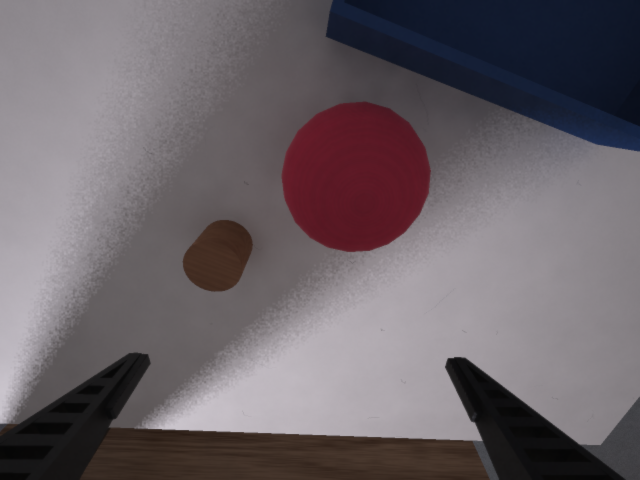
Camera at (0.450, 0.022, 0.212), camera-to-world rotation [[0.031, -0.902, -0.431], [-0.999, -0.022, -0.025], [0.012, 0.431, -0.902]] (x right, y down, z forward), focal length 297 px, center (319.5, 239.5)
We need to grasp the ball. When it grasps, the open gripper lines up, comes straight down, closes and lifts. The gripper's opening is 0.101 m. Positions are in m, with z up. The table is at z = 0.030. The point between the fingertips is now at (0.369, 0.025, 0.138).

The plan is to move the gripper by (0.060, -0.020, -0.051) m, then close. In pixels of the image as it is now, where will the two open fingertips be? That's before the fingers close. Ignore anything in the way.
(232, 153) and (476, 160)

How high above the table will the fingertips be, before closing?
0.057 m

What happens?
It slips out of the fingers as they lift.

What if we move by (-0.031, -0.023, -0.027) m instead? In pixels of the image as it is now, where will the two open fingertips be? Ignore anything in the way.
(244, 360) and (457, 362)

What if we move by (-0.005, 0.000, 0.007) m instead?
(142, 386) and (450, 389)
